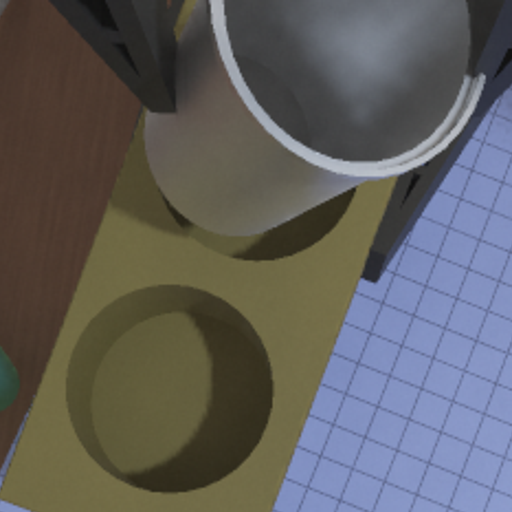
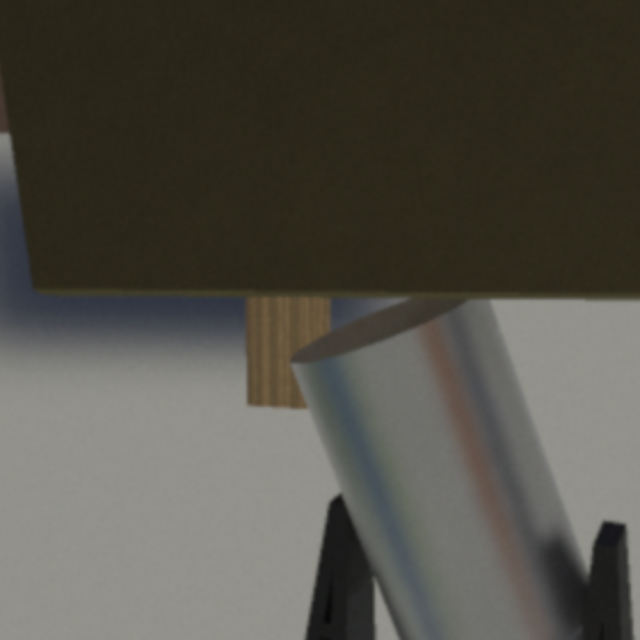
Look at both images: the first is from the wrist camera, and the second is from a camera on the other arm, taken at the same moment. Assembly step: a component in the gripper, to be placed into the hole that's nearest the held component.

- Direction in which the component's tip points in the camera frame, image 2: [-0.35, -0.86, -0.36]
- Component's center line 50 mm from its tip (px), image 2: (475, 560)
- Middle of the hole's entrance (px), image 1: (257, 156)
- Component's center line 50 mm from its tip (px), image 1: (318, 57)
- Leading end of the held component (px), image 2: (385, 321)
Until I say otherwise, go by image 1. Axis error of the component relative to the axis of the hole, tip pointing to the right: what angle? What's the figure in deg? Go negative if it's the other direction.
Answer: -19
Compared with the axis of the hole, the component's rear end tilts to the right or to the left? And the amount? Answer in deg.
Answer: Right, 19 degrees
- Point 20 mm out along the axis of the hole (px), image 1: (254, 116)
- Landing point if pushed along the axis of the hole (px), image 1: (236, 176)
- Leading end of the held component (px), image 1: (232, 144)
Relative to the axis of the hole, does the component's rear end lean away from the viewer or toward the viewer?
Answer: Toward
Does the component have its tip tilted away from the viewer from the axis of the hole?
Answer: Yes
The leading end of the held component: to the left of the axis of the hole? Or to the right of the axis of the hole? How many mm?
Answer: Left, 5 mm
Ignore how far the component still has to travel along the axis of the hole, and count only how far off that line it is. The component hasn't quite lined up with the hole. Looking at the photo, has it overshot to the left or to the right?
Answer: It has overshot to the left.
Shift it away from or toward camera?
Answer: Away
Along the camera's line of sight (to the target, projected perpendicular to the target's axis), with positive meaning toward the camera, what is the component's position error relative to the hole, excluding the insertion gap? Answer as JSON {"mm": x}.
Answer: {"mm": 4}
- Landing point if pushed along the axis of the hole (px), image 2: (385, 220)
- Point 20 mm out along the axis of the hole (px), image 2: (401, 344)
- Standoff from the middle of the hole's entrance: 17 mm
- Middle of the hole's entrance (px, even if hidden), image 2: (401, 223)
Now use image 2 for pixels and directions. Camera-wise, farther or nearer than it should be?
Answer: Farther
